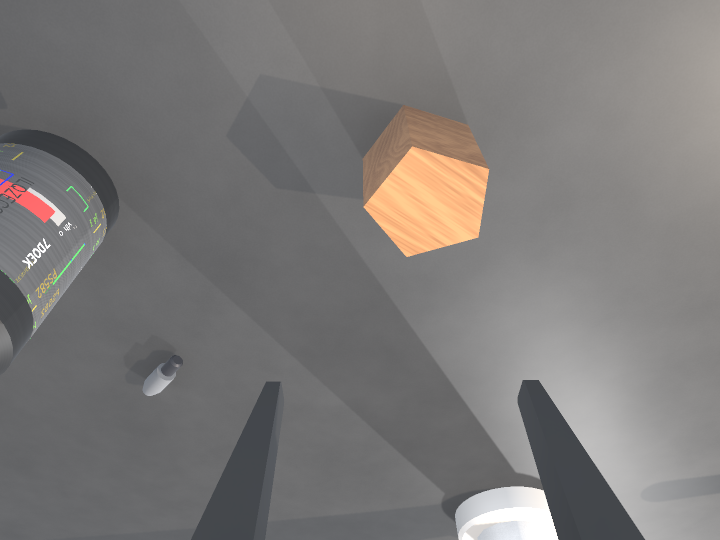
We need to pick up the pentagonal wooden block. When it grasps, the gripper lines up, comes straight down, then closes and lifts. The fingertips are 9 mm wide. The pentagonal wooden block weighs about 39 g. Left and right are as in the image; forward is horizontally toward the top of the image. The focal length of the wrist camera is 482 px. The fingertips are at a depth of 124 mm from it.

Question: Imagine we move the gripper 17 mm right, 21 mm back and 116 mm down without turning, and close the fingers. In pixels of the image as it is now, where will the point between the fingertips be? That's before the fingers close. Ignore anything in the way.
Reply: [418, 220]

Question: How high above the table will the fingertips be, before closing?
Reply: 8 mm

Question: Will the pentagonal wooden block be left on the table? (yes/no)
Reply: yes
